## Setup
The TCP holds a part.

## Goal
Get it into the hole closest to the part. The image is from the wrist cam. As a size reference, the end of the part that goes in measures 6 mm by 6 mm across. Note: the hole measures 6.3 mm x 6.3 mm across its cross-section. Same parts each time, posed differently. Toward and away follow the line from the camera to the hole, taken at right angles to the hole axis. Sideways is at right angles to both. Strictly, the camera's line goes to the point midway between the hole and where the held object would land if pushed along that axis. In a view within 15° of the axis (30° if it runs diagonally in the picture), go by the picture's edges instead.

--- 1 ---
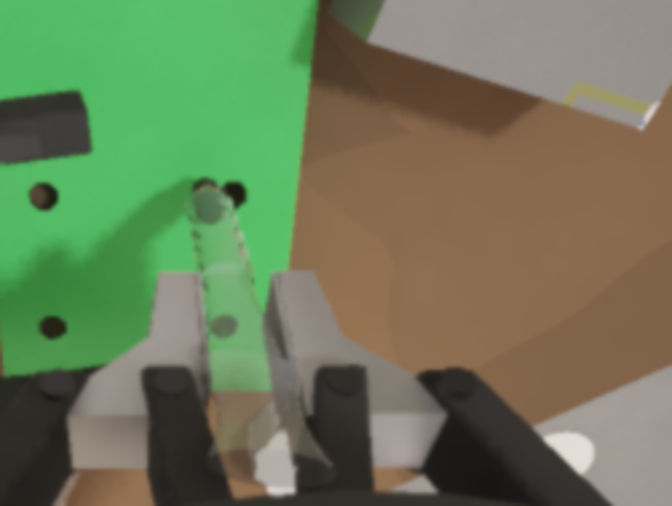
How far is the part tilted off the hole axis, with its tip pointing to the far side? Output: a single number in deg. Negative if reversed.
0
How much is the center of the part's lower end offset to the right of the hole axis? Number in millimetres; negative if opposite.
-5
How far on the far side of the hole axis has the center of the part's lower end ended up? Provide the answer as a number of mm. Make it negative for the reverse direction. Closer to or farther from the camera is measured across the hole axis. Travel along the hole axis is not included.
-6
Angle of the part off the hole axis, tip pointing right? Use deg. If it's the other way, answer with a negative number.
0
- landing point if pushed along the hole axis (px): (202, 177)

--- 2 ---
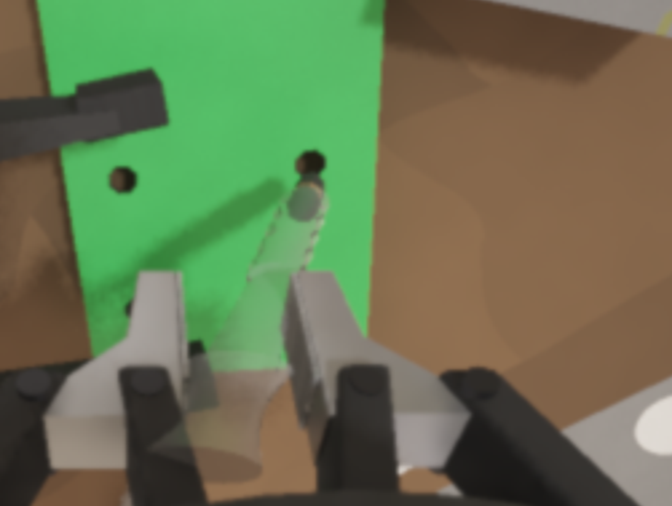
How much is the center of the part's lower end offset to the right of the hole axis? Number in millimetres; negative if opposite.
-2
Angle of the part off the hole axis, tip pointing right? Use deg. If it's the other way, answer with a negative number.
16
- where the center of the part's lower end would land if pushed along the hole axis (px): (302, 165)

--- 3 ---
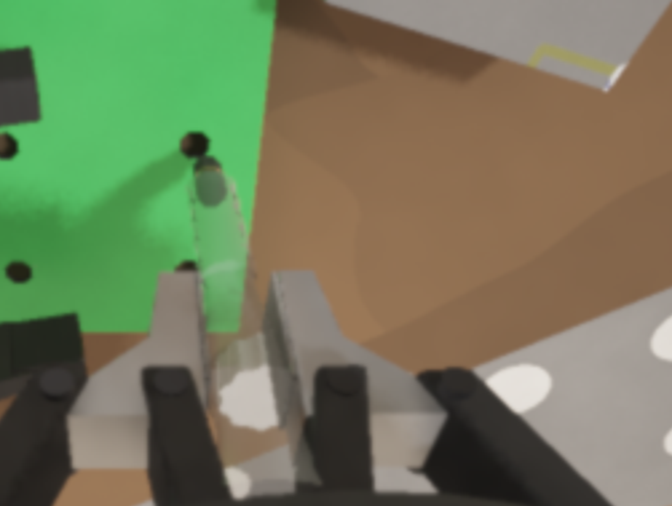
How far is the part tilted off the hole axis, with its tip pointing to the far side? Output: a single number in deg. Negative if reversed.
3
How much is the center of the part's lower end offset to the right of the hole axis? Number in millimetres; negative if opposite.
2
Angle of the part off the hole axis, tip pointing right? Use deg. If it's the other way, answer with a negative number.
-1
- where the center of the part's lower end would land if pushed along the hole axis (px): (202, 143)

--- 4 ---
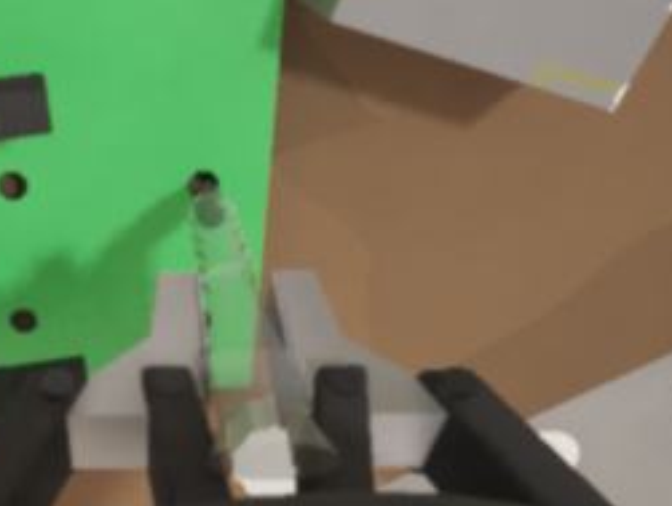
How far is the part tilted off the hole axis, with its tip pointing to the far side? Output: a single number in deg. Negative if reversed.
0
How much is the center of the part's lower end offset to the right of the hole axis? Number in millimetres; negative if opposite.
0
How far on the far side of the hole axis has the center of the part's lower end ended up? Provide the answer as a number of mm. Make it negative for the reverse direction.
0
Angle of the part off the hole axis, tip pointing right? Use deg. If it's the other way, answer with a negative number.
0
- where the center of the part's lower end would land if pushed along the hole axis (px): (203, 184)

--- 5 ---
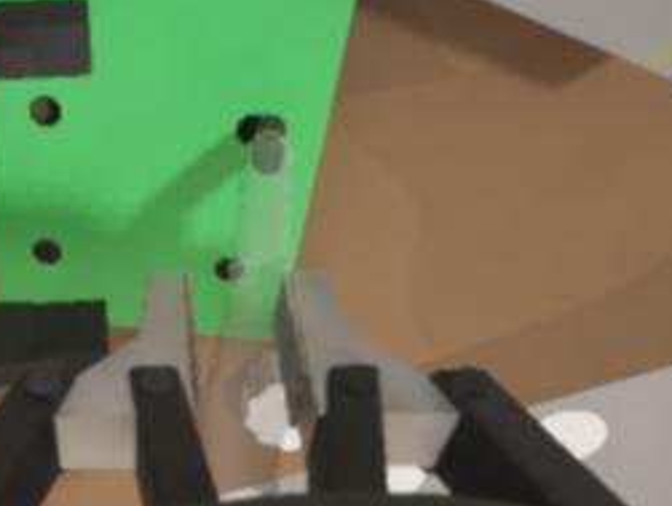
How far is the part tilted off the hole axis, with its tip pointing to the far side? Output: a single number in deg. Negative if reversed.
-9
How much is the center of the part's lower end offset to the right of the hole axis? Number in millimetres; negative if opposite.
4
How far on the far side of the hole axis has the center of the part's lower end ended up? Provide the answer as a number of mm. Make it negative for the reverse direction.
-1
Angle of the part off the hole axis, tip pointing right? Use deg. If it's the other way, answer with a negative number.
8
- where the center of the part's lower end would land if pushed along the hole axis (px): (270, 123)

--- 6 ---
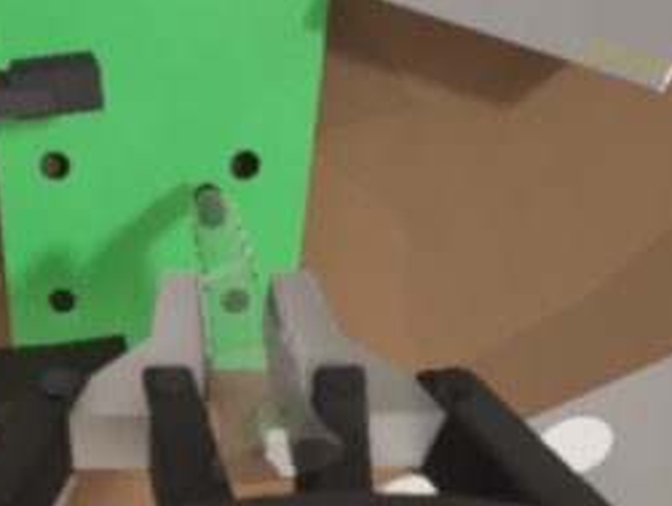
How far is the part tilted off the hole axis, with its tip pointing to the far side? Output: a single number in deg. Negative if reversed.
0
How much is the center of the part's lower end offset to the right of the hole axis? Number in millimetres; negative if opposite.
-10
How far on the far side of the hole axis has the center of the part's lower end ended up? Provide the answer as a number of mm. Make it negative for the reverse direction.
0
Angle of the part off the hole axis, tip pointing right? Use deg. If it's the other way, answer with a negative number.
-1
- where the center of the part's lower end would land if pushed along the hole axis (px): (204, 179)

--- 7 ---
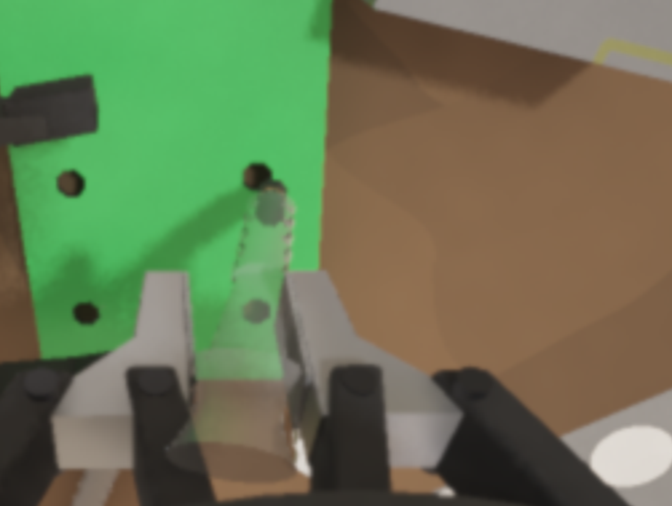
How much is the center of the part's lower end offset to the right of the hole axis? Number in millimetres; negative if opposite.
3
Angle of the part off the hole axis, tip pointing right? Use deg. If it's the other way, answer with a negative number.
6
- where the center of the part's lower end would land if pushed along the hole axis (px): (270, 177)

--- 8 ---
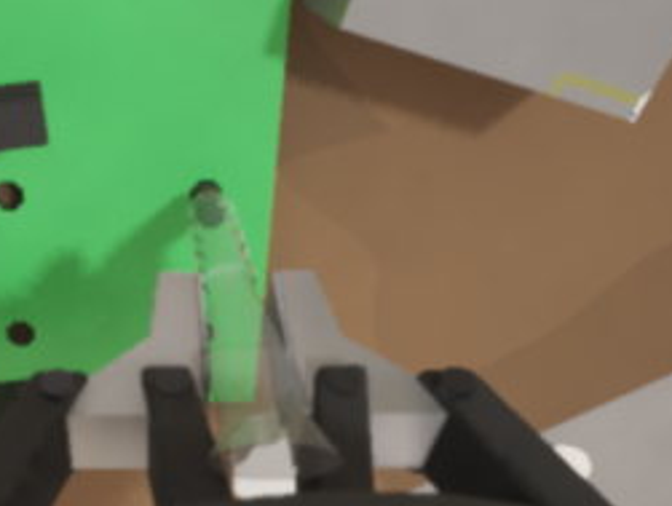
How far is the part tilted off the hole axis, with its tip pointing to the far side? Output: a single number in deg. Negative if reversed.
0
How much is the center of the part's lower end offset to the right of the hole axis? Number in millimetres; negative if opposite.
0
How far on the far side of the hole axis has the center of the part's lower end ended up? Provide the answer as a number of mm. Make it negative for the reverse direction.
0
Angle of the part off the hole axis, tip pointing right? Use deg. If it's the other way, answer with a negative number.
0
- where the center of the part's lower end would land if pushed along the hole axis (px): (206, 194)
